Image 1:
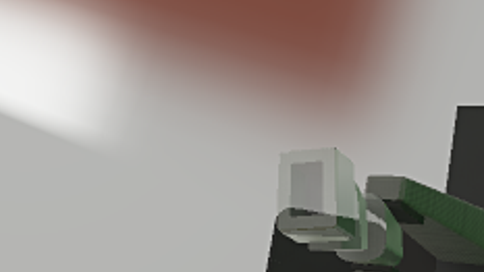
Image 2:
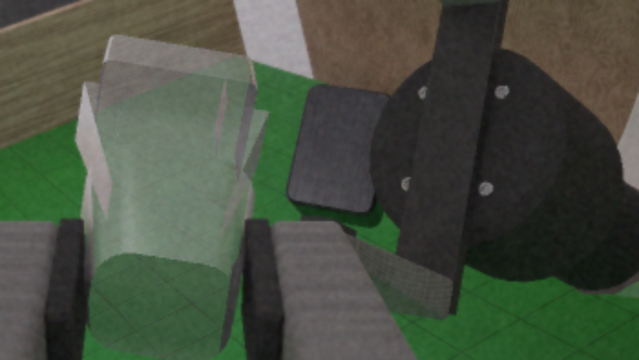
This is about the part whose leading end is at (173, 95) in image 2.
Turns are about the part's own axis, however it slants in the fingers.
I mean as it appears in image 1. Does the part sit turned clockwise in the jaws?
no
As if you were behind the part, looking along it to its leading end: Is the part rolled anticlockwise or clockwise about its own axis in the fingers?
clockwise
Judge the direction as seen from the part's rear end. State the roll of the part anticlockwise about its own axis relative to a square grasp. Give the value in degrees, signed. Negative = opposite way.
-9
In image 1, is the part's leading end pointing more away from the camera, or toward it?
toward
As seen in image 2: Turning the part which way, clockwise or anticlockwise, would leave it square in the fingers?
anticlockwise
